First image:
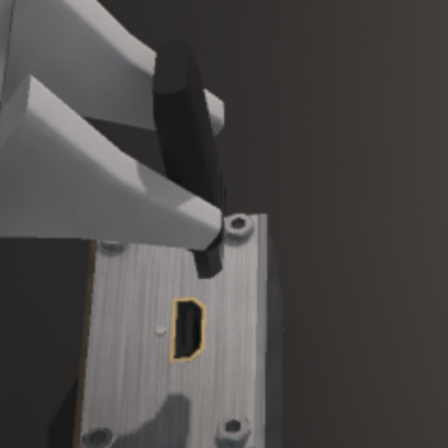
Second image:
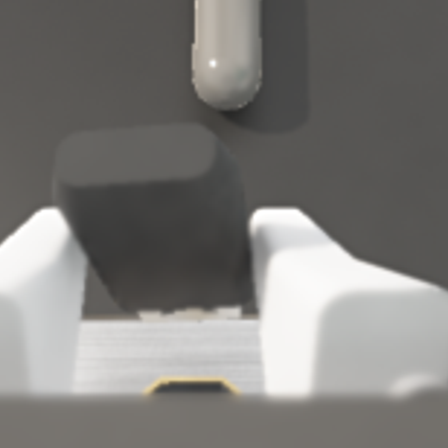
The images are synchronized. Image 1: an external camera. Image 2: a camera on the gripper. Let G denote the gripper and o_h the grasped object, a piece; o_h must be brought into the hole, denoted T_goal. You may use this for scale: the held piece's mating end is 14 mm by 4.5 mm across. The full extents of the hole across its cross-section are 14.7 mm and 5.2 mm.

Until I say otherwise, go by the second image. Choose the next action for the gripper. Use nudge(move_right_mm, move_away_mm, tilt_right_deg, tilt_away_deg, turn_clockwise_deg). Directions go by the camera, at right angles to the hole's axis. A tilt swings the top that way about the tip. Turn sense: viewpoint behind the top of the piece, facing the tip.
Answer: nudge(-0.4, -7.6, 7, 2, 0)
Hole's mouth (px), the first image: (188,328)
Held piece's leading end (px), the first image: (212,254)
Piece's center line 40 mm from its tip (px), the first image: (176,91)
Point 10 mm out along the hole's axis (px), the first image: (181,296)
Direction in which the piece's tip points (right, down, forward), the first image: [0.06, 0.78, 0.62]
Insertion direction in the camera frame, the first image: [0.02, 0.71, 0.70]
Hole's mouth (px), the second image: (191,396)
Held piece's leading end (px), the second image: (191,306)
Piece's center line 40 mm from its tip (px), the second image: (144,181)
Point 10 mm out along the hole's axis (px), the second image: (191,380)
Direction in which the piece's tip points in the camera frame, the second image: [0.15, 0.38, 0.91]
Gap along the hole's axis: 21.9 mm
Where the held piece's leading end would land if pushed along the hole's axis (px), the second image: (193,352)
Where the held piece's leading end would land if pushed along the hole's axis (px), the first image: (227,326)
